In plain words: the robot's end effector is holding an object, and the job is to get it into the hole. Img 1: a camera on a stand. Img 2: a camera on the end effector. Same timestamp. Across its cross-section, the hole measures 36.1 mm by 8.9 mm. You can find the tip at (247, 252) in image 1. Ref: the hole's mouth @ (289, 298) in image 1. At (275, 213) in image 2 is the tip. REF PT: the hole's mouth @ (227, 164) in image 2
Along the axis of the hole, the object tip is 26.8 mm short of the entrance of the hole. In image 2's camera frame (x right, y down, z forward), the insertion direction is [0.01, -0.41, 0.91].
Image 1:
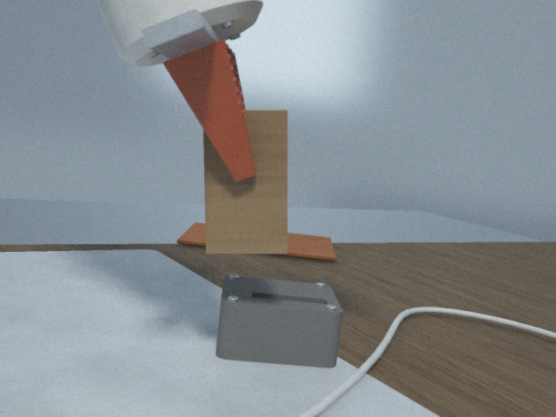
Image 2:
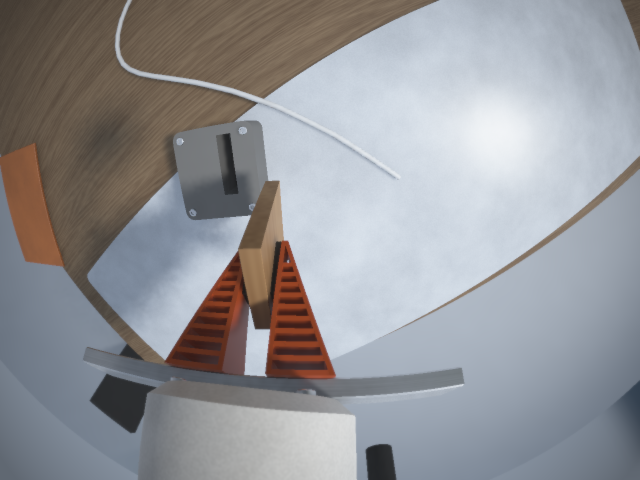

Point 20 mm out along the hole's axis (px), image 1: (294, 257)

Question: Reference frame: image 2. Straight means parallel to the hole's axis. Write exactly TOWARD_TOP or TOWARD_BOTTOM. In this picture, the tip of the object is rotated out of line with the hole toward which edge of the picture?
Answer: TOWARD_TOP

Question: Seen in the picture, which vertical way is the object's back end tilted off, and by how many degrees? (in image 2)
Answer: Down, 6°
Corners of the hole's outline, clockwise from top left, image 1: (251, 292), (325, 299), (328, 304), (251, 297)
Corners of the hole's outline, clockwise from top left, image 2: (215, 135), (230, 133), (238, 193), (224, 195)

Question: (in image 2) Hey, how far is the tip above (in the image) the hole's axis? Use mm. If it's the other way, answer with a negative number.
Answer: -21.0

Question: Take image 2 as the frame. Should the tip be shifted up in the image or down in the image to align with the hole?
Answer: Up

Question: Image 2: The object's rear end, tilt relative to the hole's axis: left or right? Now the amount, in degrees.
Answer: Right, 3 deg

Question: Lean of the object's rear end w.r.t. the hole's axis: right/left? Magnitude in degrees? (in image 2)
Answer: Right, 3 deg
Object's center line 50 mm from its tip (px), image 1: (245, 132)
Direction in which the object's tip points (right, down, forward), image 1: [0.00, 0.98, 0.18]
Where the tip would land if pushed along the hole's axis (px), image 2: (282, 198)
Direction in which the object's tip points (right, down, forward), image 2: [-0.04, -0.51, 0.86]
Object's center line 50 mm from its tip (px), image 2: (260, 276)
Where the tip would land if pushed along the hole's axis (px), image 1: (240, 313)

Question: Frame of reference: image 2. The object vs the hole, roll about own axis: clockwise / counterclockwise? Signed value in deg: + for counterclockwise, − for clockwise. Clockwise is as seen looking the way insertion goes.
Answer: -4

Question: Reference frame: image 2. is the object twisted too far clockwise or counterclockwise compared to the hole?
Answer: clockwise

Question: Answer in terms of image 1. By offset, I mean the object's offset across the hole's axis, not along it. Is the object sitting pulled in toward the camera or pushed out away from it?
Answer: Pulled in toward the camera, 32.0 mm.

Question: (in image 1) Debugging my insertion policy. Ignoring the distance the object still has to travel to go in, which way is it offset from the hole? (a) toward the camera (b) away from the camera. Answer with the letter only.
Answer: a
